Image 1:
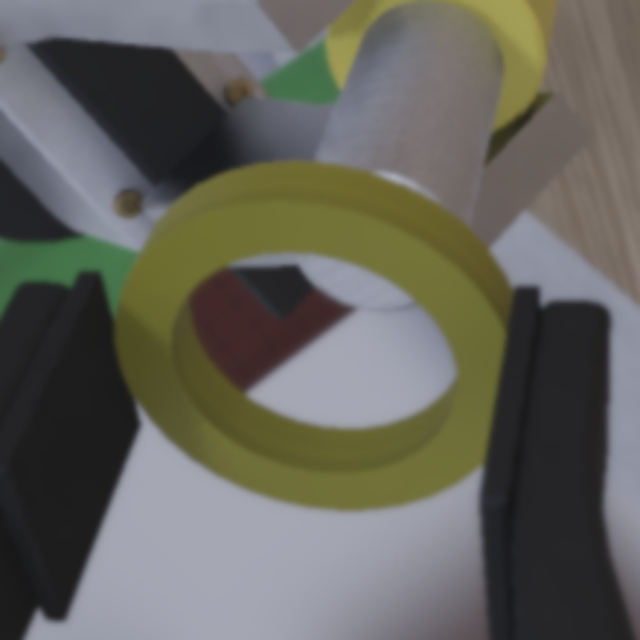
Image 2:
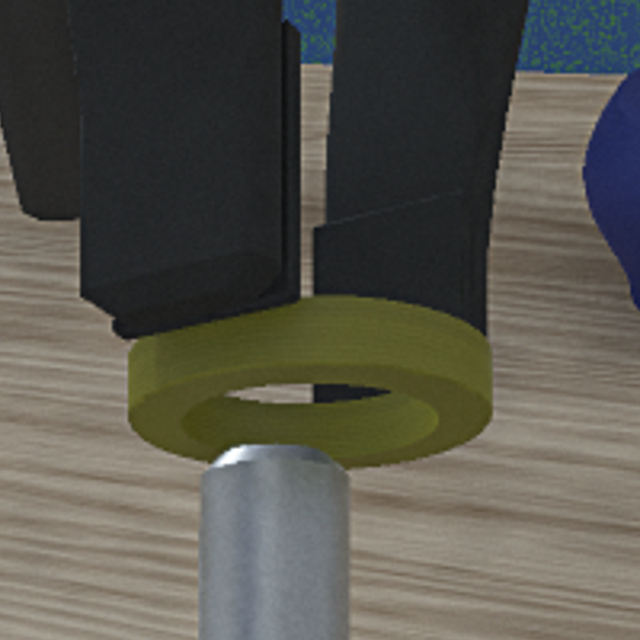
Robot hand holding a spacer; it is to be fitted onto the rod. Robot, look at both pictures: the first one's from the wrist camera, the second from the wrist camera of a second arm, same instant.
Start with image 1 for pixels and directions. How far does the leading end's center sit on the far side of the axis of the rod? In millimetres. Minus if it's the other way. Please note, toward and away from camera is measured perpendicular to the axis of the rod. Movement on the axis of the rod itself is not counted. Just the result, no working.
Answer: 7.4
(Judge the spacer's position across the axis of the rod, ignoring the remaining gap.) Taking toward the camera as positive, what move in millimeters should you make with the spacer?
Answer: 7.4 mm
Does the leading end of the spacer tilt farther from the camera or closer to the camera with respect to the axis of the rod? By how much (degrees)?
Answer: 0°
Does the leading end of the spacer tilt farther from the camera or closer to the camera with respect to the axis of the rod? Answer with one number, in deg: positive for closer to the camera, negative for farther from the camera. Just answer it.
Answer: 0
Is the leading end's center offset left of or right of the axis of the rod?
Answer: Left
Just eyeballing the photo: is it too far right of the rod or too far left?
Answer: It's too far left.
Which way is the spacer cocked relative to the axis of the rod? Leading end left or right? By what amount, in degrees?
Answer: 0°
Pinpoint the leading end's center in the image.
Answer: (325, 325)
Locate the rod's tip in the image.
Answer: (371, 258)
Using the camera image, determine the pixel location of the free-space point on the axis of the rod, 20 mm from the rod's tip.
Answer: (322, 423)
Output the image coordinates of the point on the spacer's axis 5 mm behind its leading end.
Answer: (313, 363)
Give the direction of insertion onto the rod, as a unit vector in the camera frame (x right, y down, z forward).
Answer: [0.09, -0.71, 0.70]
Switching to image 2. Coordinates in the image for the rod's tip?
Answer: (274, 459)
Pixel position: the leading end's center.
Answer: (309, 424)
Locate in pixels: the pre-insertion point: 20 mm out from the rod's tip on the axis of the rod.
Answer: (274, 262)
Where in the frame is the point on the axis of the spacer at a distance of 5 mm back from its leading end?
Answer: (309, 373)
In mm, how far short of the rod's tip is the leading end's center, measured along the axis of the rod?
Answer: 1.4 mm
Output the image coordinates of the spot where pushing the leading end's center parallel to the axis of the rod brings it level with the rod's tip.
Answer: (309, 439)
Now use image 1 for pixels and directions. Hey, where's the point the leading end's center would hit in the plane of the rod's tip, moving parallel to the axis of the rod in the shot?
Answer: (328, 314)
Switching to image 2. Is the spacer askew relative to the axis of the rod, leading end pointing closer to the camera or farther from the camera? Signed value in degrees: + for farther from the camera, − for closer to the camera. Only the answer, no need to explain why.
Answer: 0
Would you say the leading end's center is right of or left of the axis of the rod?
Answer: Right
